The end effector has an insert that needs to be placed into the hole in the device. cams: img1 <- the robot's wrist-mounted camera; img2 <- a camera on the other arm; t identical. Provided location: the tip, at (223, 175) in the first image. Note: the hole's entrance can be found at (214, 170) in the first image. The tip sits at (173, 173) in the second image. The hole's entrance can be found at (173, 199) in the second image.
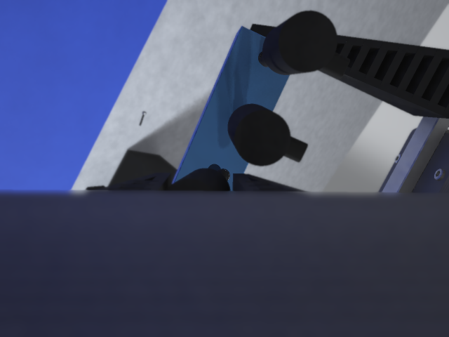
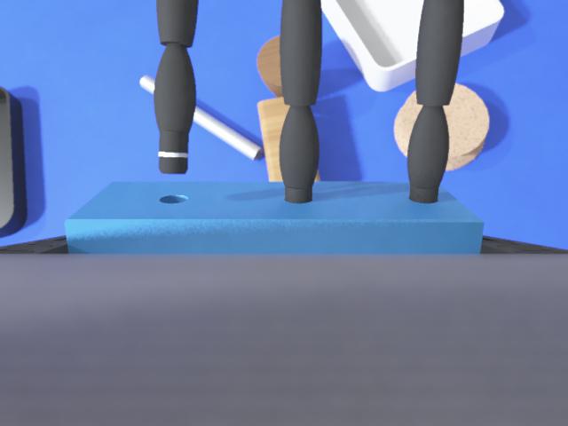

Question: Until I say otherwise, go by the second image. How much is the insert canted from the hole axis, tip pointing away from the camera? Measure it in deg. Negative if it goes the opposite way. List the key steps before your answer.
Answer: If it were straight, the insert would be seen about 76° from end-on
It's seen about 87° from end-on
Its rear end leans 87 - 76 = 11° away from the camera, so its tip points towards the camera
Answer: -11
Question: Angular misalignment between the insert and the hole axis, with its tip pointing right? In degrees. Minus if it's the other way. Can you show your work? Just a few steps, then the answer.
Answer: Tip at (173, 173)
30 mm back along its center line: (177, 16)
If it were straight, that would be at (161, 10)
The difference has a component of 15.2 px right
At about 5.54 px/mm, that's 15.2 / 5.54 = 2.7 mm
Its rear end leans asin(2.7 / 30) = 5° that way, so its tip points left
Answer: -5
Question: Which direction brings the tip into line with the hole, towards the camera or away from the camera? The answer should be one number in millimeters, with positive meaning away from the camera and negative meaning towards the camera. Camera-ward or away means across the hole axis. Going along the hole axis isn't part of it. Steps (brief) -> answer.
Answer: The second image: tip at (173, 173), hole at (173, 199)
The first image: tip at (223, 175), hole at (214, 170)
Let g be the gap along the axis, d the offset away from the second image's camera, and s the offset to the right in the second image
s ≈ 0.3 mm
In the second image it looks 5.0 mm out along the axis: 0.95 g + 0.3 d = 5.0
In the first image it looks 3.6 mm across the axis (right is positive): -0.95 d + 0.32 s = 3.6
Solving: g = 6.4 mm, d = -3.7 mm
Answer: 3.7
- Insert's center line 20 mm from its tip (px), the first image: (217, 181)
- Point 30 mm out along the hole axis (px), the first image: (216, 189)
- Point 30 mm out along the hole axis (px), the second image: (163, 48)
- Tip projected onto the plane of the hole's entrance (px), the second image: (175, 204)
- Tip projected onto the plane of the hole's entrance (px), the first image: (222, 171)
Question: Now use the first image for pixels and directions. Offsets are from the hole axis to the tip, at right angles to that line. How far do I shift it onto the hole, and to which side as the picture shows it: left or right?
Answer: 3.7 mm to the left
